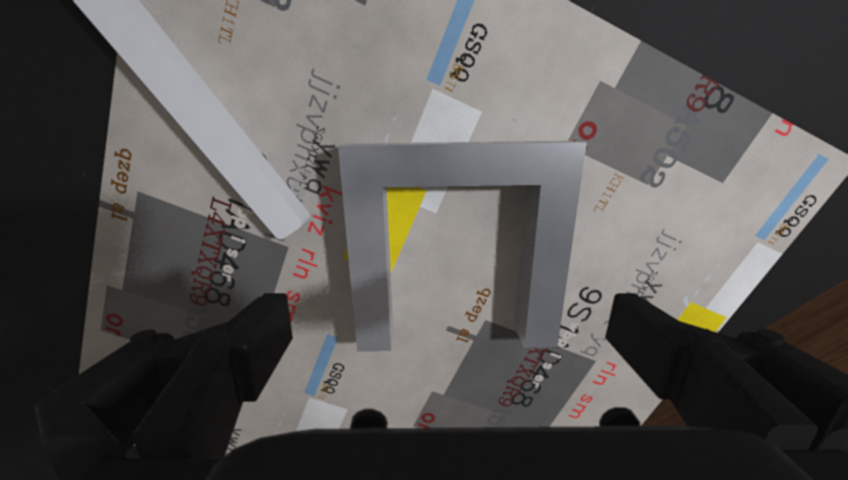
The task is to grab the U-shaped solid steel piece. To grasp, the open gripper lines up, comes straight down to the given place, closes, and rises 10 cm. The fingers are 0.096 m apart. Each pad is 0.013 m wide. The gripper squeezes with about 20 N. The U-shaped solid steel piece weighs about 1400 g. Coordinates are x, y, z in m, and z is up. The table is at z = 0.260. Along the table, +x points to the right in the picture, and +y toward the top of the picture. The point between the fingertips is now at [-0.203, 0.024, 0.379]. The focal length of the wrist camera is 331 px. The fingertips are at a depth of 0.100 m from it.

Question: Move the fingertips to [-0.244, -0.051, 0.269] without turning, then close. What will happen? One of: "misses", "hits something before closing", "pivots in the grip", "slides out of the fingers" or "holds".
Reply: pivots in the grip

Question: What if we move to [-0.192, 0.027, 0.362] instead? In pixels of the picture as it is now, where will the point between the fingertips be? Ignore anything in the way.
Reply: [476, 281]

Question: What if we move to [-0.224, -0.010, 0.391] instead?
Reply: [380, 438]

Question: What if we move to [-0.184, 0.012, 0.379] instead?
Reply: [510, 349]

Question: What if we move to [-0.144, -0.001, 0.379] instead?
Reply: [625, 380]
